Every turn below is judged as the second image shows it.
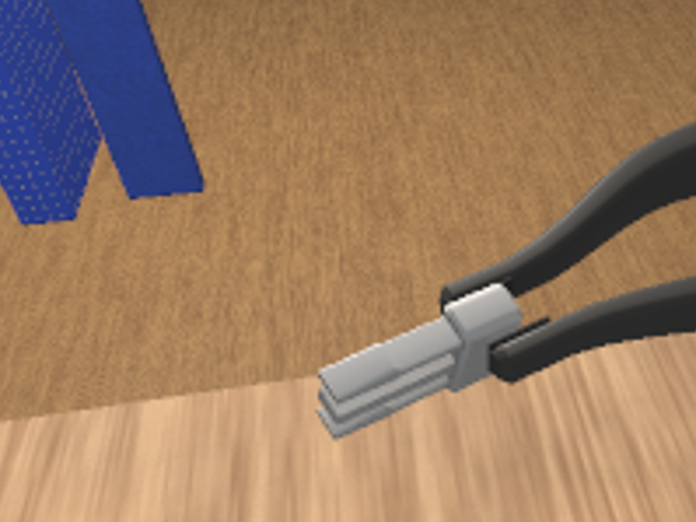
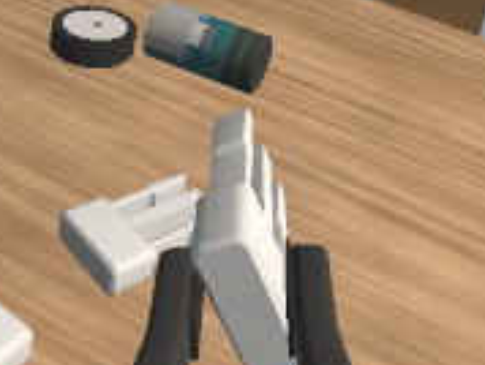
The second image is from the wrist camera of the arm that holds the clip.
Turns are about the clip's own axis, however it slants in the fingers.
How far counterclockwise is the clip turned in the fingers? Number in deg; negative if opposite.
+19
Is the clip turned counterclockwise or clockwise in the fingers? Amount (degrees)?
Counterclockwise, 19°
